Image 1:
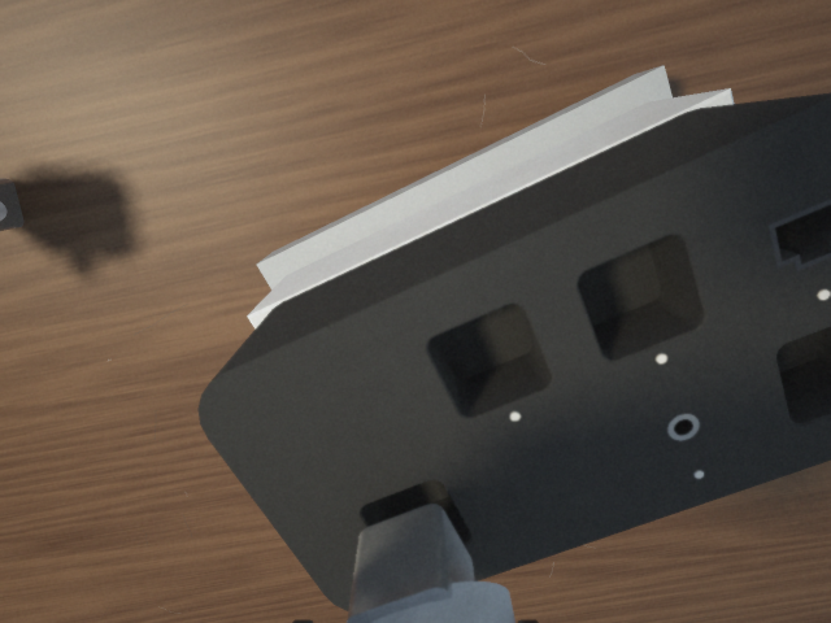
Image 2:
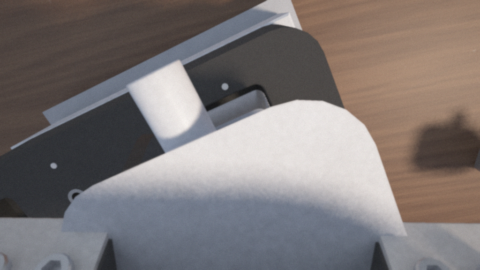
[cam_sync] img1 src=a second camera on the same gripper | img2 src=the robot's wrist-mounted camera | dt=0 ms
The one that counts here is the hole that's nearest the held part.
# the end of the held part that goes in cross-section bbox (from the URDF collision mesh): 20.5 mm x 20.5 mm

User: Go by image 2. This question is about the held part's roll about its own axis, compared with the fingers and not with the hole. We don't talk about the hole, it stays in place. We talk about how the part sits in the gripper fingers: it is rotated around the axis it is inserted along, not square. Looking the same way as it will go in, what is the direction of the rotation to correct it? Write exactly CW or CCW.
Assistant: CW
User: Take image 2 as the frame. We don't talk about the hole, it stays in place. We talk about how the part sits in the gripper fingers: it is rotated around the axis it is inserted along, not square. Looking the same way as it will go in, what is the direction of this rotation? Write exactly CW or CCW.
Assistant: CCW
